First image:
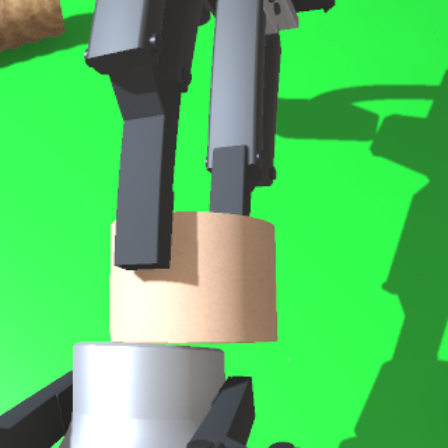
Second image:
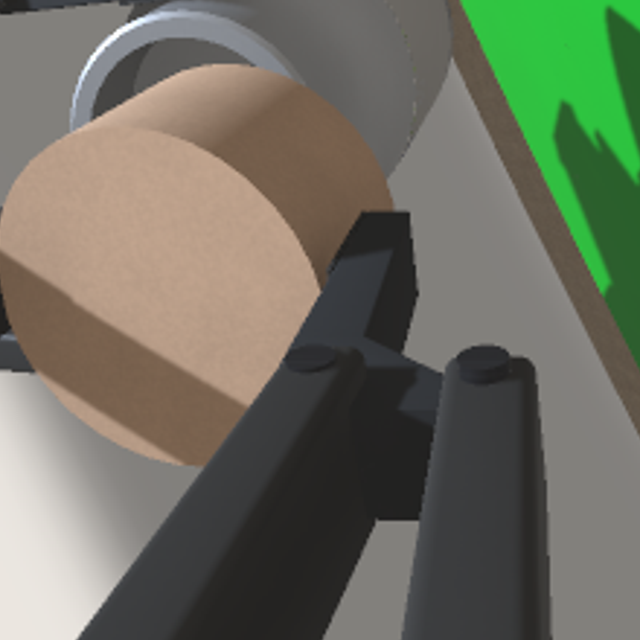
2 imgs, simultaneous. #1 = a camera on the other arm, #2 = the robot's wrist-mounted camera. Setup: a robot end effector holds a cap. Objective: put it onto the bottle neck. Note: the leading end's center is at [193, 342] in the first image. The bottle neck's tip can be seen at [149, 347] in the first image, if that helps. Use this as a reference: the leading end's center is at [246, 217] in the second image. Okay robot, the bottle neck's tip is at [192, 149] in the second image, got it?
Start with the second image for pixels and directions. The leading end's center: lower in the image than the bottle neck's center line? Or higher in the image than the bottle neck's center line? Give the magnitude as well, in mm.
lower, 9 mm
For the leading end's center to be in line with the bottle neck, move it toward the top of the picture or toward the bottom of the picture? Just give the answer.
up
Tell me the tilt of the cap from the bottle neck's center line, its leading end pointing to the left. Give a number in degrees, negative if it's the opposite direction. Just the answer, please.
-5
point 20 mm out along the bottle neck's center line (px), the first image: [152, 270]
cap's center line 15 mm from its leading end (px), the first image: [193, 284]
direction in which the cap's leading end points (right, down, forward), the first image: [0.04, 0.99, -0.16]
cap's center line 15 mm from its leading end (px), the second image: [202, 258]
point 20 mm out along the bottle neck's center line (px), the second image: [138, 198]
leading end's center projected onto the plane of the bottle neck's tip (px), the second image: [250, 212]
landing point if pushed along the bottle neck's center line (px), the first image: [193, 349]
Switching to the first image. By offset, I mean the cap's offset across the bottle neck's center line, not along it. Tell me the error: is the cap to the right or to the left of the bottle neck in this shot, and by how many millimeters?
To the right, 12 millimeters
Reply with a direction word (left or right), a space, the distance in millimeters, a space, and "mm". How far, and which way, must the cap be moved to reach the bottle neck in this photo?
left 12 mm
